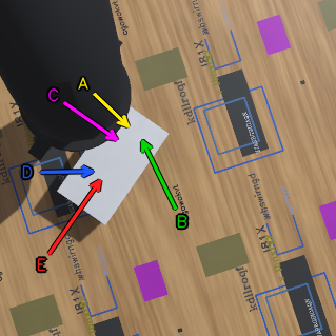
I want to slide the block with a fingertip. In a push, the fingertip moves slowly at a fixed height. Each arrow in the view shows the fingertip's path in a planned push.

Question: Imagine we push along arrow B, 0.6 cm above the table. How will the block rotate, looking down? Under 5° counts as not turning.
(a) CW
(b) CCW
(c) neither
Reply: b

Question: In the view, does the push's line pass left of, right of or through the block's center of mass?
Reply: Right of it

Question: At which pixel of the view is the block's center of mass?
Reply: (112, 161)

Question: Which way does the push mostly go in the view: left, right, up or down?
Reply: up

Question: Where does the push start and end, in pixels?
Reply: From (175, 208) to (142, 141)
